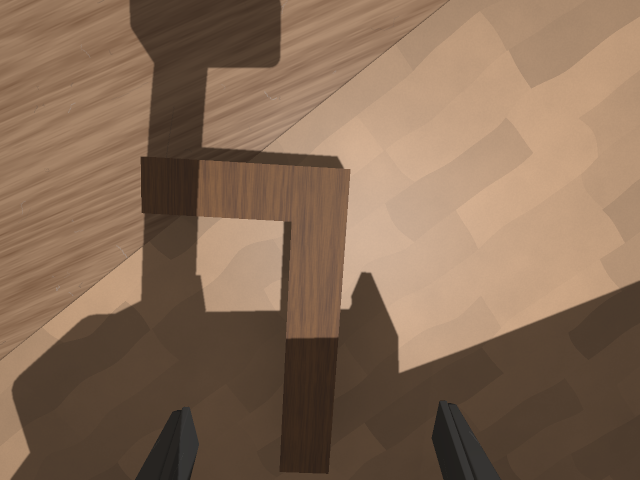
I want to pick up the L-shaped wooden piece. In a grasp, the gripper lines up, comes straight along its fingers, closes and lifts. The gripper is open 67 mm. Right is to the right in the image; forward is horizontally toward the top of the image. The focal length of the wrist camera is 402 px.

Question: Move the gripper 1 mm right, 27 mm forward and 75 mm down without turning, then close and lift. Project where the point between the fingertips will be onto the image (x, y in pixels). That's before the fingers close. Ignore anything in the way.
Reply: (314, 264)

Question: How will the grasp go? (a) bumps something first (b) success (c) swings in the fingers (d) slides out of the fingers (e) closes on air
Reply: b

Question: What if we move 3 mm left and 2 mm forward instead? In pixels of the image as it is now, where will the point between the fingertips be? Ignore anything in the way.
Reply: (303, 414)

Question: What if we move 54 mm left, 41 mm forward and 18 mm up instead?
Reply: (67, 302)
